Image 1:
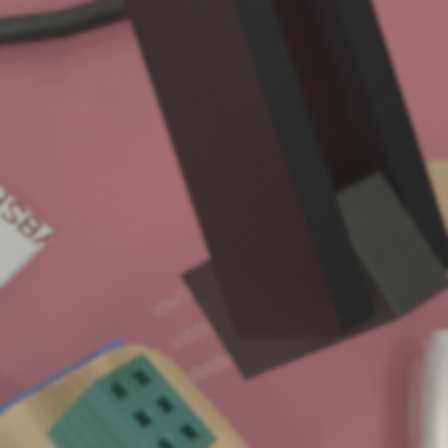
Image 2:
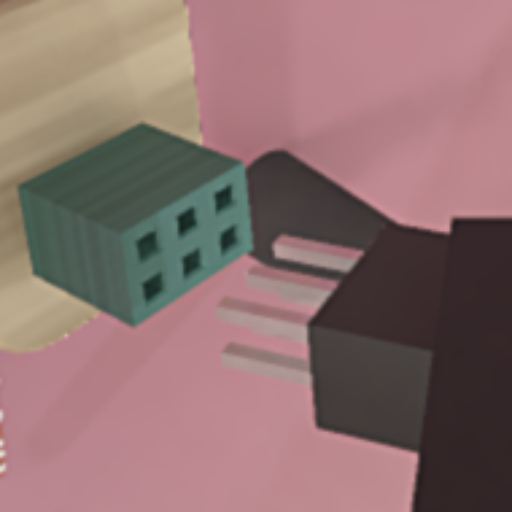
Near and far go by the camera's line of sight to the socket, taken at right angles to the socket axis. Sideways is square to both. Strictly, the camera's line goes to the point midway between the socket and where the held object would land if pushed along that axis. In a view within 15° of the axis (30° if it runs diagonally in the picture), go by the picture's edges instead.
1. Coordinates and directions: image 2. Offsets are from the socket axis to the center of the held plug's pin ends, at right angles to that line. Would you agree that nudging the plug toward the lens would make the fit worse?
Yes
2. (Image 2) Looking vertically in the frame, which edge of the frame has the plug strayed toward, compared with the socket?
The bottom edge
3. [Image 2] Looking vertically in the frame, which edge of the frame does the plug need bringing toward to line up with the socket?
The top edge
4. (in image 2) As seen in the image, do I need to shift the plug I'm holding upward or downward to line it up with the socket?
upward
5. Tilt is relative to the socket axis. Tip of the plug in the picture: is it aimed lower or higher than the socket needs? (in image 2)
lower
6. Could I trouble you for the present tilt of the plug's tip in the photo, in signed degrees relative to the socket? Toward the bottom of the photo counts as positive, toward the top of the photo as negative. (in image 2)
+11°
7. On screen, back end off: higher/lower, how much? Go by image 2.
Higher, 11°
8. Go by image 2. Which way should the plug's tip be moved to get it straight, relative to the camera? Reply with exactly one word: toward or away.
away
